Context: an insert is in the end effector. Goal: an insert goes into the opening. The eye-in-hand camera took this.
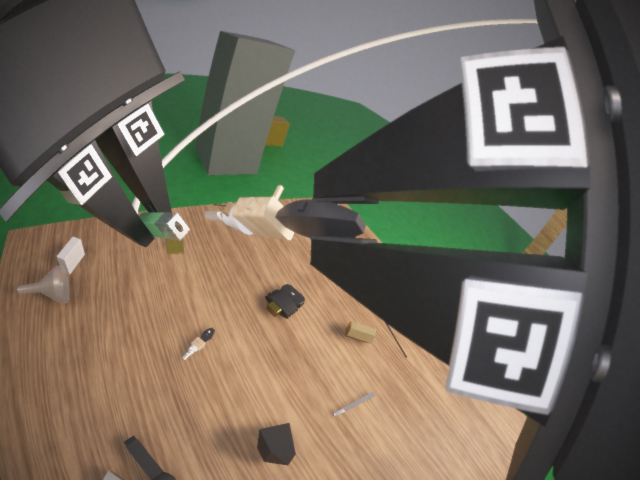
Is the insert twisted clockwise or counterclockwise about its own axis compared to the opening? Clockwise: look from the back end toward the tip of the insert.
counterclockwise
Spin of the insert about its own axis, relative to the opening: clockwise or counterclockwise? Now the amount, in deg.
counterclockwise, 15°
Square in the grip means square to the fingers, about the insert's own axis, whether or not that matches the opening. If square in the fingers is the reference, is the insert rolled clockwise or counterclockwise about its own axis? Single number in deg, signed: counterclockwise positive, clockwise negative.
-31
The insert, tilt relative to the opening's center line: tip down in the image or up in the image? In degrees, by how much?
0°
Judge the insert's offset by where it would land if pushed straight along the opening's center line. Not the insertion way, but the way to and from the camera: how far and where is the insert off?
1.8 mm too far from the camera
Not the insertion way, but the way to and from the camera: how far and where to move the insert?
1.8 mm closer to the camera
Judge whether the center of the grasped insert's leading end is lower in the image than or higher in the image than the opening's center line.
higher
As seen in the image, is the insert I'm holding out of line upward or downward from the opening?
upward
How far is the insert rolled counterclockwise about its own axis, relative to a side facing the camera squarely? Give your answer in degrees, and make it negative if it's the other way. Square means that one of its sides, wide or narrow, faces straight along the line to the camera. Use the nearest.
-31
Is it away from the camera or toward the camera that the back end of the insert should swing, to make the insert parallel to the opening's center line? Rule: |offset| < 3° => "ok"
ok
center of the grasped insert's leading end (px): (209, 216)
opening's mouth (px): (178, 226)
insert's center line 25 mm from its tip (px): (254, 218)
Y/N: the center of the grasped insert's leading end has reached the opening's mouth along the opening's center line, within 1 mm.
no
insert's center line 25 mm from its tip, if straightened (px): (255, 217)
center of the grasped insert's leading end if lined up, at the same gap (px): (204, 228)
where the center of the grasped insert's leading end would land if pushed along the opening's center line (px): (183, 215)
